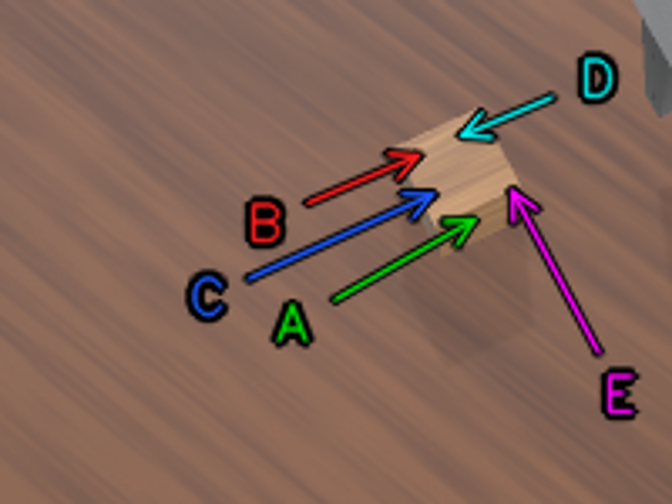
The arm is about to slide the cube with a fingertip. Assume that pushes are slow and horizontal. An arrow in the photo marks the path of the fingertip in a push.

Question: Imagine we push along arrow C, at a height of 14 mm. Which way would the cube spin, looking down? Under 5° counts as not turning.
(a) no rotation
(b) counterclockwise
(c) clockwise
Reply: a
